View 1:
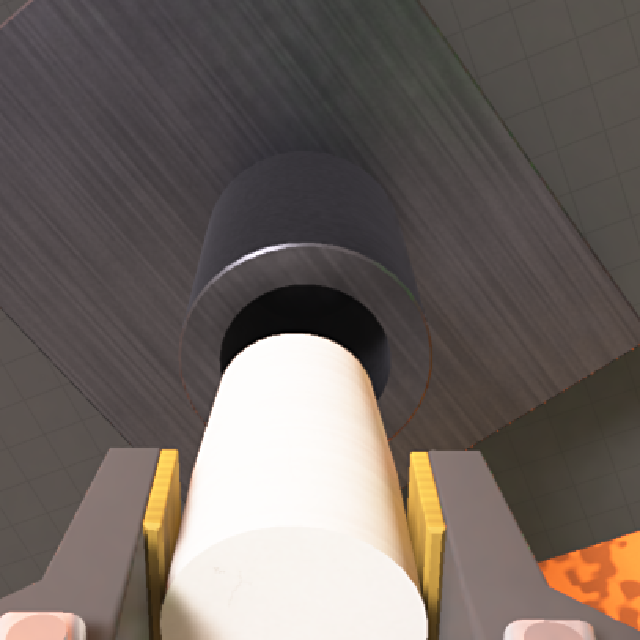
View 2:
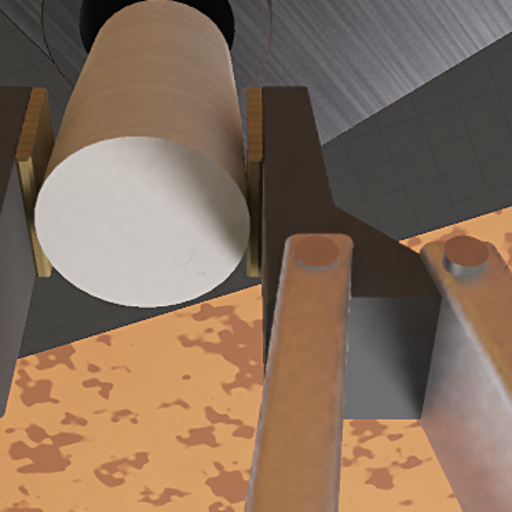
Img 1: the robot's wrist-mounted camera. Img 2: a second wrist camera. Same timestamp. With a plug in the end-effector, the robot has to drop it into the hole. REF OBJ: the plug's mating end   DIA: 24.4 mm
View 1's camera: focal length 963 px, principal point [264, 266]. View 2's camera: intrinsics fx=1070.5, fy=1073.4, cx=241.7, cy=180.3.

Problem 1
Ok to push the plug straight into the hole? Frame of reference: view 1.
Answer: No. Swing the plug's rear end 3° towards the camera, pivoting on its tip. Shift the plug 1.3 mm right. Then slide it straight in.
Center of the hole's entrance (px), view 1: [305, 362]
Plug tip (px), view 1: [295, 401]
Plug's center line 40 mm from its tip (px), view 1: [293, 630]
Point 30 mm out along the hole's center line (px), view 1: [306, 485]
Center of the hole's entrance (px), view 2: [157, 28]
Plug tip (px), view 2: [161, 62]
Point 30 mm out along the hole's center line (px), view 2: [143, 139]
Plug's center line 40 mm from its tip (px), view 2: [142, 225]
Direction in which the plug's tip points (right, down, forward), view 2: [-0.01, -0.58, 0.82]
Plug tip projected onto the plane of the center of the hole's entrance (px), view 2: [165, 27]
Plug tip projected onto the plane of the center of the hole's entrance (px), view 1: [296, 364]

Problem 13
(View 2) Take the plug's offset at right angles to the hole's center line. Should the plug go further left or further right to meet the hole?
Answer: left

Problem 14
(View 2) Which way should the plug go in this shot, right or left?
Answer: It should go left.
